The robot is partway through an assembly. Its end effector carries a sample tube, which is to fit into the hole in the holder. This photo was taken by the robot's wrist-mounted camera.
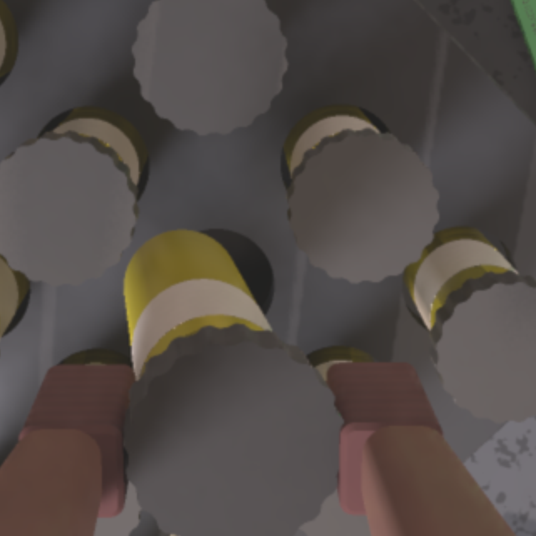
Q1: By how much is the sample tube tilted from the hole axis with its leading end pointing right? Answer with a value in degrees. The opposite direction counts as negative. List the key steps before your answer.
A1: Leading end at [180, 284]
50 mm back along its center line: [219, 399]
If it were straight, that would be at [161, 418]
The difference has a component of 57.6 px right
At about 11.27 px/mm, that's 57.6 / 11.27 = 5.1 mm
Its tail end leans asin(5.1 / 50) = 6° that way, so its leading end points left
Final answer: -6
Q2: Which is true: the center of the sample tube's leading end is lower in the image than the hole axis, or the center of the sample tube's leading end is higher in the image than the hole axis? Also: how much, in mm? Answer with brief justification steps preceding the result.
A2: Leading end at [180, 284], hole at [216, 285]
Gap along the axis ≈ 26.5 mm
Pushed straight in, it lands at [186, 240]
Its miss has a component of 45.4 px up in the image
Scale that way ≈ 6.77 px/mm
Offset = 45.4 / 6.77 = 6.7 mm
Final answer: higher, 6.7 mm
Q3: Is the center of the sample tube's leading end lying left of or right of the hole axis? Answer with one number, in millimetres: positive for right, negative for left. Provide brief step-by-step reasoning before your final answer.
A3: Leading end at [180, 284], hole at [216, 285]
Gap along the axis ≈ 26.5 mm
Pushed straight in, it lands at [186, 240]
Its miss has a component of 29.3 px left
Scale that way ≈ 6.94 px/mm
Offset = 29.3 / 6.94 = 4.2 mm
Final answer: -4.2
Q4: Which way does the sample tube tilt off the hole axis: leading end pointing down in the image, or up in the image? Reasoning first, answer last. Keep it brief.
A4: Leading end at [180, 284]
50 mm back along its center line: [219, 399]
If it were straight, that would be at [161, 418]
The difference has a component of 17.5 px up in the image
At about 10.69 px/mm, that's 17.5 / 10.69 = 1.6 mm
Its tail end leans asin(1.6 / 50) = 2° that way, so its leading end points down in the image
Final answer: down
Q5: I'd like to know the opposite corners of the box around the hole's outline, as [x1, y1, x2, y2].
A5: [158, 229, 274, 341]
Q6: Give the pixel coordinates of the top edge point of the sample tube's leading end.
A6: [180, 234]
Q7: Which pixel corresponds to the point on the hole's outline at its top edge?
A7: [216, 228]
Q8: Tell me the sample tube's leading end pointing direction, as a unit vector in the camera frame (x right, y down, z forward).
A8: [-0.12, -0.21, 0.97]
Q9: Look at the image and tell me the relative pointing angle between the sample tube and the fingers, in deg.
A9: 6 degrees
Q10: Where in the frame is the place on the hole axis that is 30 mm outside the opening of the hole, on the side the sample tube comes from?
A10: [214, 343]
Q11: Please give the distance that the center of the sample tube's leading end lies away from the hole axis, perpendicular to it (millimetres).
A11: 7.9 mm
